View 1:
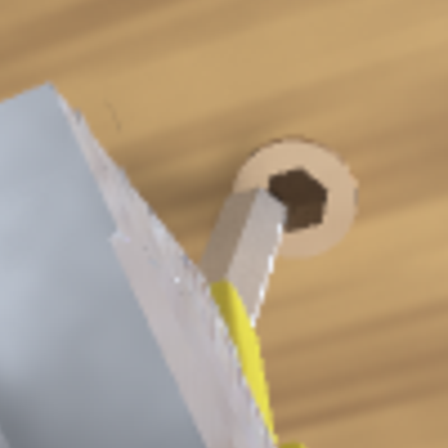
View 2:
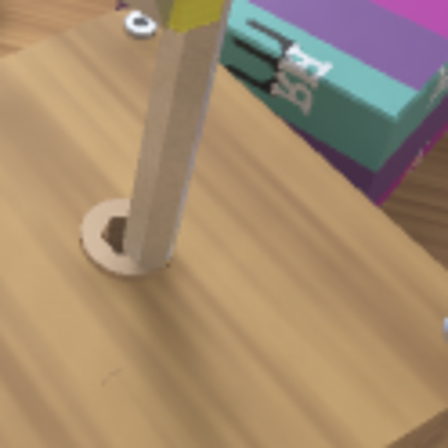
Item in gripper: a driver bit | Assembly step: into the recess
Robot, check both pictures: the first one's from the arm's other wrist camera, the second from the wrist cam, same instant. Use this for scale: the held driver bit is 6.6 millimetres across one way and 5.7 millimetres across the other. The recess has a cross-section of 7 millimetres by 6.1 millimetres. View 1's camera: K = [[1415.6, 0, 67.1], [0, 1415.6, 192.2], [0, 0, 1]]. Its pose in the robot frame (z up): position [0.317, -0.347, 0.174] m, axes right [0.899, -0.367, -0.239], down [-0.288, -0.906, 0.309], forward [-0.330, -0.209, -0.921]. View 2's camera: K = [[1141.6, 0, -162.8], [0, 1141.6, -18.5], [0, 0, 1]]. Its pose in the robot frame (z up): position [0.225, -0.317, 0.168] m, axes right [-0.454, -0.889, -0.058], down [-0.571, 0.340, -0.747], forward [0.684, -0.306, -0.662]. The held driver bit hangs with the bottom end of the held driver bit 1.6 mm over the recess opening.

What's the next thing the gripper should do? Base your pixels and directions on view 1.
Move the driver bit 3.1 mm to the right and 2.3 mm nearer to the camera. Then push it straight in.
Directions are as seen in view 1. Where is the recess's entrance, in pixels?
(293, 200)
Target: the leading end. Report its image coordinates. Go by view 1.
(254, 216)
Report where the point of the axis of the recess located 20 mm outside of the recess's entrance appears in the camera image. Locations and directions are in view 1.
(272, 275)
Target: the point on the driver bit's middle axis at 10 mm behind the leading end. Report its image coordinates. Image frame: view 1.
(241, 252)
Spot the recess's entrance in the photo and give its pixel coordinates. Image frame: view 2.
(127, 235)
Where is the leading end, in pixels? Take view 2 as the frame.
(147, 250)
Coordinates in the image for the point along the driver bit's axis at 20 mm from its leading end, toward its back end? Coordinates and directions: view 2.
(169, 148)
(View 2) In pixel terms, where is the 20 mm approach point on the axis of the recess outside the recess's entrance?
(146, 135)
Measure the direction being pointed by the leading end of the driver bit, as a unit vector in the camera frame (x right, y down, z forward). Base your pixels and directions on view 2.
[0.06, 0.75, 0.66]
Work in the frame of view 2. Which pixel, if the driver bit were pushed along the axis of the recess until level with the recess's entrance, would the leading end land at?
(146, 257)
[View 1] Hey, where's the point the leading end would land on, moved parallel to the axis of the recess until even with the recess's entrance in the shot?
(256, 211)
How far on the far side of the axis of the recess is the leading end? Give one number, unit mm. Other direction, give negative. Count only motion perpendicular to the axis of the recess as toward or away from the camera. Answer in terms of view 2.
-2.7
